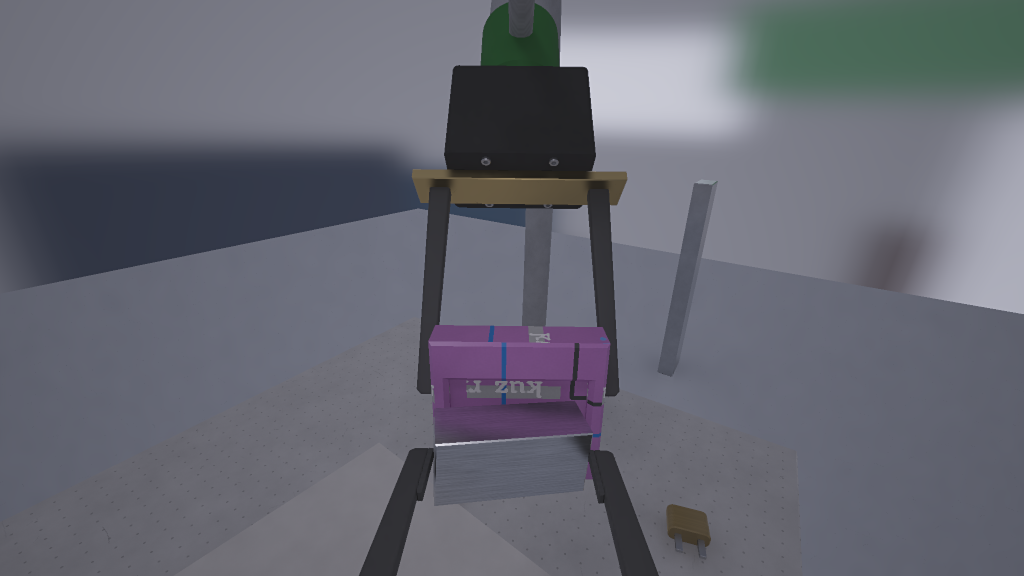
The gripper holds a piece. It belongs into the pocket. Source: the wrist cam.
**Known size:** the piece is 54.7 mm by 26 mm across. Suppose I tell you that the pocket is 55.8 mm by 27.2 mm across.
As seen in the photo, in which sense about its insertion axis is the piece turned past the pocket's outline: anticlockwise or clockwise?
clockwise
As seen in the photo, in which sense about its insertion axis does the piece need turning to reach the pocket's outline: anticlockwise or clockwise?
anticlockwise
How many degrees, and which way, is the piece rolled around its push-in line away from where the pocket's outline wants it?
4° clockwise.
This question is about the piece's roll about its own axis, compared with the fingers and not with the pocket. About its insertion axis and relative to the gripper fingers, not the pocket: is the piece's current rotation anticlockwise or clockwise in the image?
clockwise
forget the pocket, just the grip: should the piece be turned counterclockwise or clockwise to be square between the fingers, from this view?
counterclockwise
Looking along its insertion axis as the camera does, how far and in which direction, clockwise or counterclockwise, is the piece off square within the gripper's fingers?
It's 4° clockwise off square in the fingers.
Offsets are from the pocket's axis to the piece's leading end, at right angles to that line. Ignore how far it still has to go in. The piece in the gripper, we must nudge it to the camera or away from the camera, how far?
To the camera, 4.4 mm.
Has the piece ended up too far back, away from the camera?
Yes
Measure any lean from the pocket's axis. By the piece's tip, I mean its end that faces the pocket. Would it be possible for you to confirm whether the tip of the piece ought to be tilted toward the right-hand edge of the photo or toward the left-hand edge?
It ought to be tilted toward the right-hand edge.
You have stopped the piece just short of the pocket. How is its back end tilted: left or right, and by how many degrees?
Right, 12°
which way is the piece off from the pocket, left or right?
left
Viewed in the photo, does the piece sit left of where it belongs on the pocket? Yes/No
Yes
